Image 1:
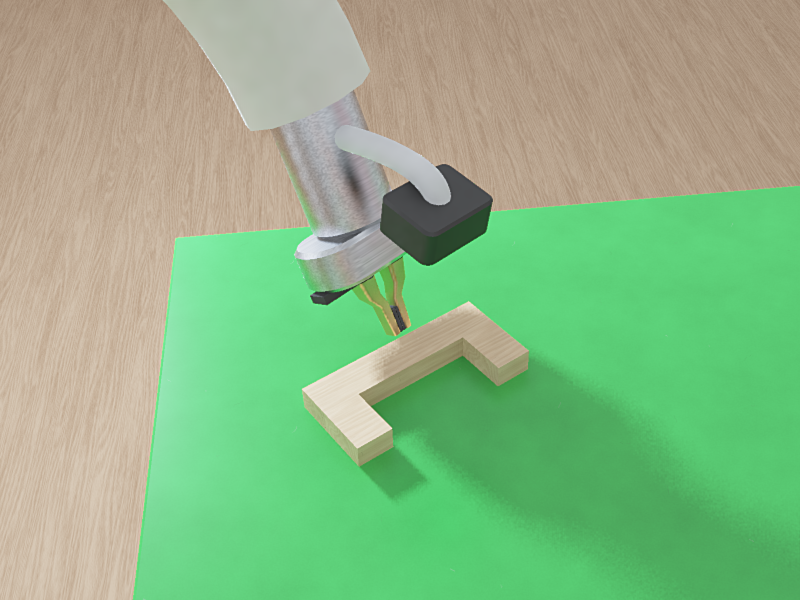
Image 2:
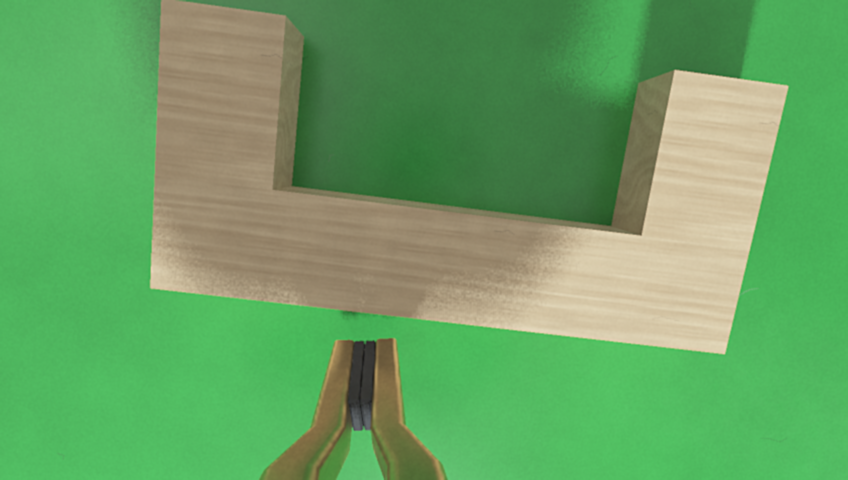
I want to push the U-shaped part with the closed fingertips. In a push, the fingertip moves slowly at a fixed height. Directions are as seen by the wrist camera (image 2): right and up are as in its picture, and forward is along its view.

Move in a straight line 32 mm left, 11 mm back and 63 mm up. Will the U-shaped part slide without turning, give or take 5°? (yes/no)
no

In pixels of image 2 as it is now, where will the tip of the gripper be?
(201, 55)

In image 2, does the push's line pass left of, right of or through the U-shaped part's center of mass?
Left of it

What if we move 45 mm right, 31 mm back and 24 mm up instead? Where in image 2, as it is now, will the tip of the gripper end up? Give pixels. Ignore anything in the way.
(620, 252)

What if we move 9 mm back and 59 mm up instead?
(361, 81)
